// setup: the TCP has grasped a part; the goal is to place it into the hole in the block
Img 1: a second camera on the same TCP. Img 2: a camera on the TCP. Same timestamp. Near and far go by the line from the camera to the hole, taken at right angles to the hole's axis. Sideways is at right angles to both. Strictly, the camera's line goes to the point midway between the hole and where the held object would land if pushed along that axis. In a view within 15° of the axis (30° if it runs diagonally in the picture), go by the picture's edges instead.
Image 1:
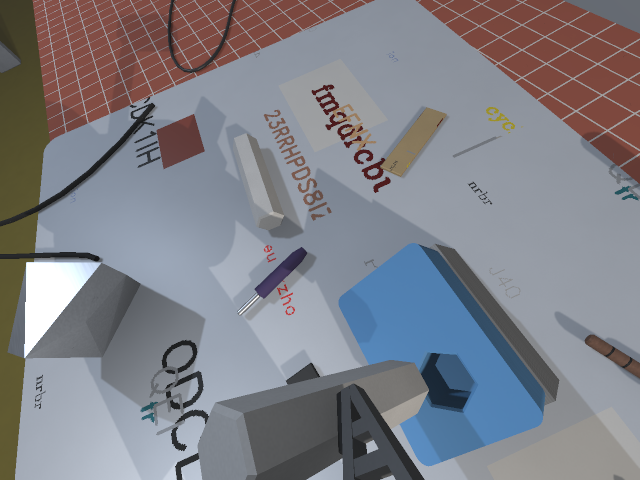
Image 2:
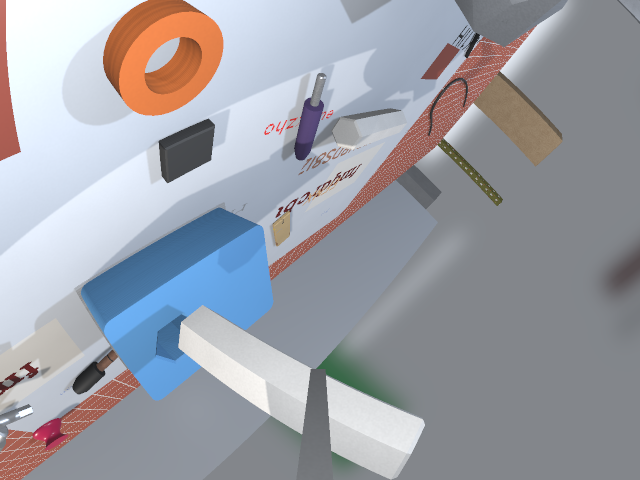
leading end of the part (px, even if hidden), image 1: (404, 384)
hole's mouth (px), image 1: (443, 380)
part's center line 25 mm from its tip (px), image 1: (373, 397)
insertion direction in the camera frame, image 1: [0.61, 0.14, 0.78]
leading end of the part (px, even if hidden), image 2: (196, 328)
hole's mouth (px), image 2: (179, 339)
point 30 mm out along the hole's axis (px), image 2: (224, 381)
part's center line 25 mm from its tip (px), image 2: (243, 360)
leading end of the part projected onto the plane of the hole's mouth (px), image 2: (180, 314)
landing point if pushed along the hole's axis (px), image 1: (414, 378)

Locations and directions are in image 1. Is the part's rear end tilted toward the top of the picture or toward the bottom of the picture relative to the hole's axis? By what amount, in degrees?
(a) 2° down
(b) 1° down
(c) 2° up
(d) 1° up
c

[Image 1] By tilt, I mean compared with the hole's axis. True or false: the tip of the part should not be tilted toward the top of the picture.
False
